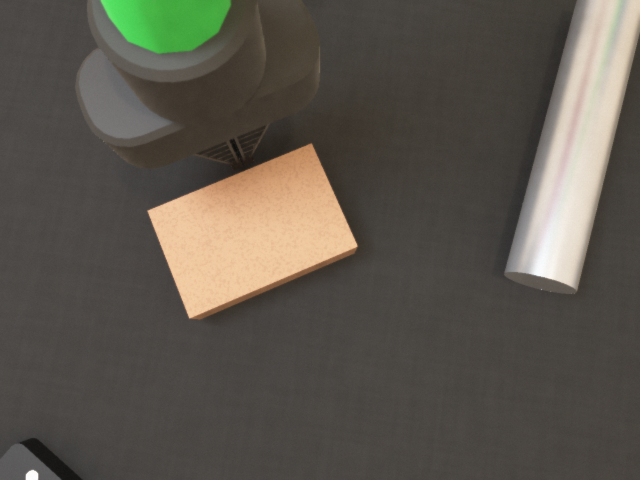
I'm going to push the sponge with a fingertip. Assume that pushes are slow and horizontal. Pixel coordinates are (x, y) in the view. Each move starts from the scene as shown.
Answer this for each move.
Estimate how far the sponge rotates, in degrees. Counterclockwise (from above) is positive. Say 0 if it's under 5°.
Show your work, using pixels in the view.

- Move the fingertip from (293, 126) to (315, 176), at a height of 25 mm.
Center of mass: (254, 232)
Looking along the push, its line passes 48 mm left of the center of mass.
Pushing on the left turns it clockwise.
Answer: -19

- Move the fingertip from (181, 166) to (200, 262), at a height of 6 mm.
Center of mass: (254, 232)
Looking along the push, its line passes 38 mm right of the center of mass.
Pushing on the right turns it counterclockwise.
Answer: 36

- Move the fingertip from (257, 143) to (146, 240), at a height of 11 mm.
Center of mass: (254, 232)
Looking along the push, its line passes 43 mm right of the center of mass.
Pushing on the right turns it counterclockwise.
Answer: 14
